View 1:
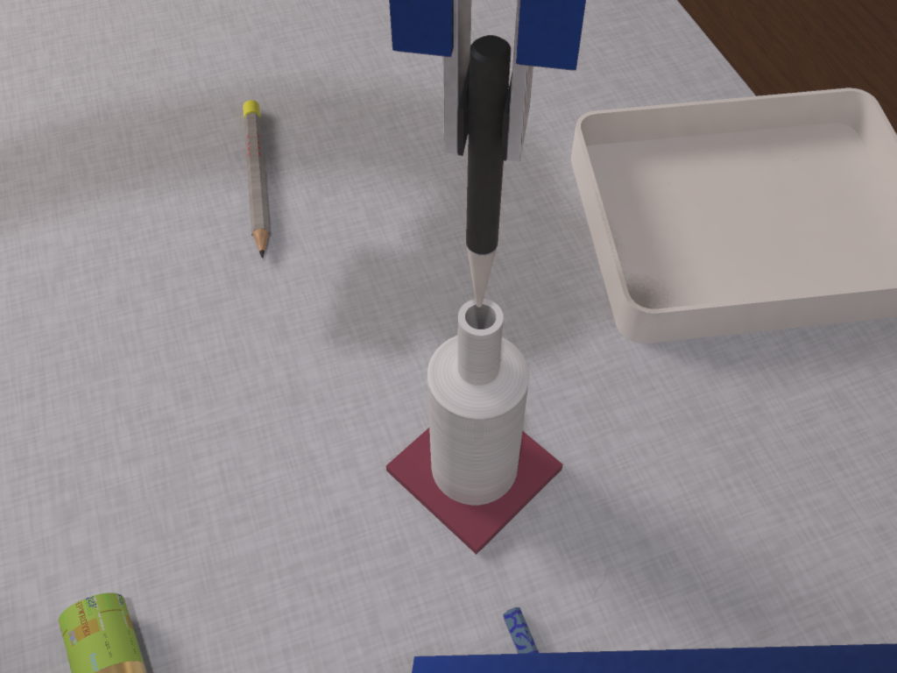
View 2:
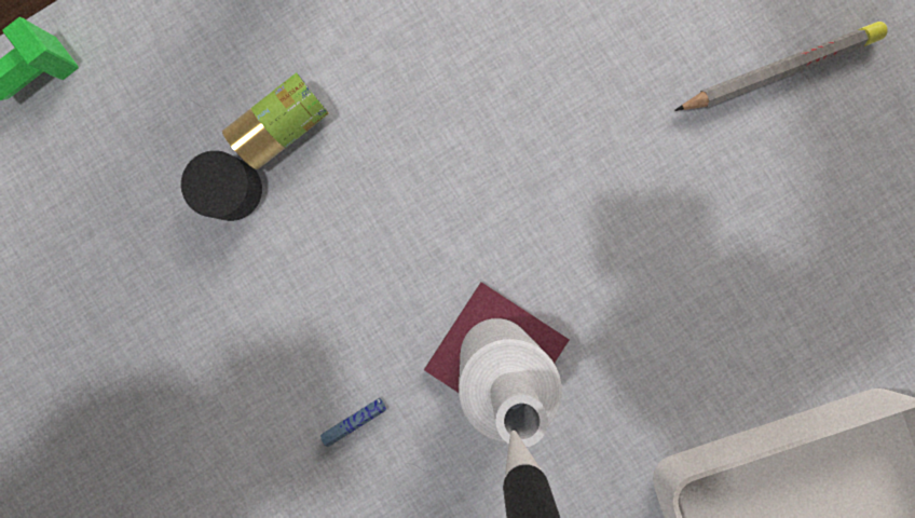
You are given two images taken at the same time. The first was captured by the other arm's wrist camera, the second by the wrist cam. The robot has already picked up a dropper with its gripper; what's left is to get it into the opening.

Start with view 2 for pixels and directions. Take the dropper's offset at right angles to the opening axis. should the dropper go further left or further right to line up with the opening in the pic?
further right

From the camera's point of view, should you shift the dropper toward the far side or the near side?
The far side
